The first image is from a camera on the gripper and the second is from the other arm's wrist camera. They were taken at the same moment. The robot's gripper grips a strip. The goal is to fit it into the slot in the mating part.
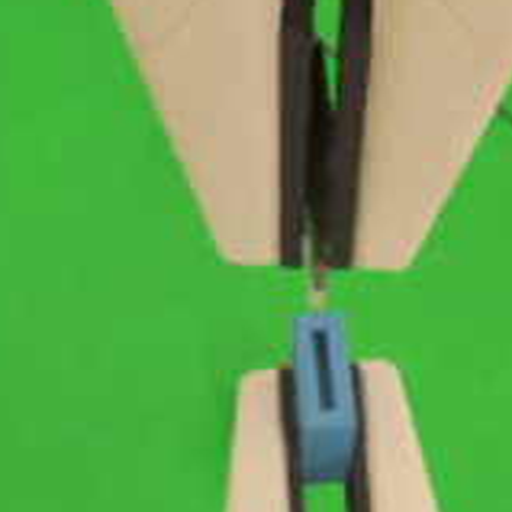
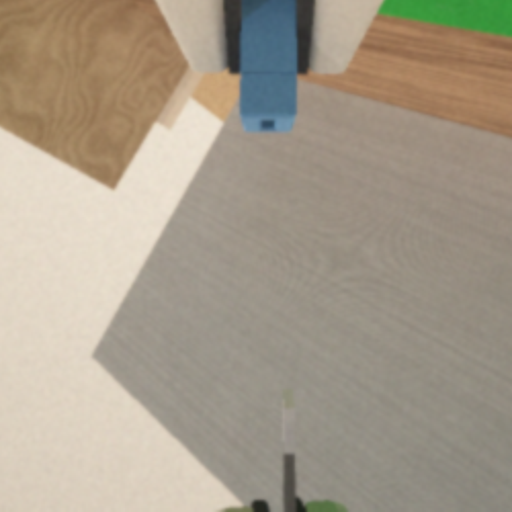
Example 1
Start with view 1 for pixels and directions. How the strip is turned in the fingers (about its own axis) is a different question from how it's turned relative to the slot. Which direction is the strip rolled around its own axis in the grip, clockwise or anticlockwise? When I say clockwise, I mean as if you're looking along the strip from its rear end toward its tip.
Anticlockwise
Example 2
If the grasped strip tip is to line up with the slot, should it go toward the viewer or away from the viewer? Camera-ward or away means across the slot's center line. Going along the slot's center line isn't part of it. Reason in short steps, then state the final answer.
View 1: tip at (311, 261), slot at (323, 367)
View 2: tip at (288, 398), slot at (267, 125)
Let g be the gap along the axis, d the offset away from view 1's camera, and s the offset to the right in view 1
s ≈ -2.4 mm
In view 1 it looks 10.1 mm out along the axis: 0.38 g + 0.93 d + 0.02 s = 10.1
In view 2 it looks 29.8 mm out along the axis: 0.99 g + 0.12 d - 0.02 s = 29.8
Solving: g = 30.2 mm, d = -1.4 mm
Final answer: Away
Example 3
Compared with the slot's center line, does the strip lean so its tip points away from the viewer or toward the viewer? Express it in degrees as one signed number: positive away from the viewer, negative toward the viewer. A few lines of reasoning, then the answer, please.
If it were straight, the strip would be seen about 28° from end-on
It's seen about 25° from end-on
Its rear end leans 28 - 25 = 3° toward the viewer, so its tip points away from the viewer
Final answer: +3
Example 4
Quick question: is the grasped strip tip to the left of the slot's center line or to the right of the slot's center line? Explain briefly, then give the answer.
Tip at (311, 261), slot at (323, 367)
Gap along the axis ≈ 30.1 mm
Pushed straight in, it lands at (303, 375)
Its miss has a component of 19.2 px to the left
Scale that way ≈ 8.09 px/mm
Offset = 19.2 / 8.09 = 2.4 mm
Final answer: Left
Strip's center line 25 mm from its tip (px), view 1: (323, 124)
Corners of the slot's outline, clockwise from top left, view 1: (312, 329), (326, 328), (335, 407), (321, 409)
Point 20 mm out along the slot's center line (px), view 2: (266, 299)
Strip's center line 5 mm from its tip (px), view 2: (288, 450)
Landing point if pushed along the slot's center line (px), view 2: (288, 125)
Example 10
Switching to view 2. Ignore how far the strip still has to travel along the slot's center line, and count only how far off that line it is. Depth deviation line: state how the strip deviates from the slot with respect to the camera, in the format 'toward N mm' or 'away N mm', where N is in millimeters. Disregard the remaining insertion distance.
toward 0.7 mm
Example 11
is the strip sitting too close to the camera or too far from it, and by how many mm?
too close to the camera, 0.7 mm
